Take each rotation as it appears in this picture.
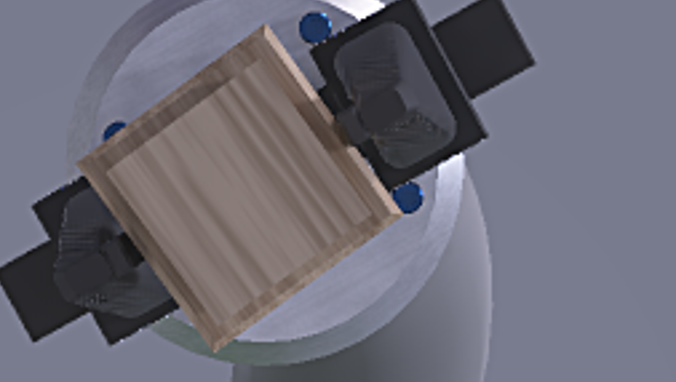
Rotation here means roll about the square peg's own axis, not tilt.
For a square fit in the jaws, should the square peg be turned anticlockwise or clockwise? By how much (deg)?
7 degrees clockwise
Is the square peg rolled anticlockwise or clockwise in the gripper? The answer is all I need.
anticlockwise
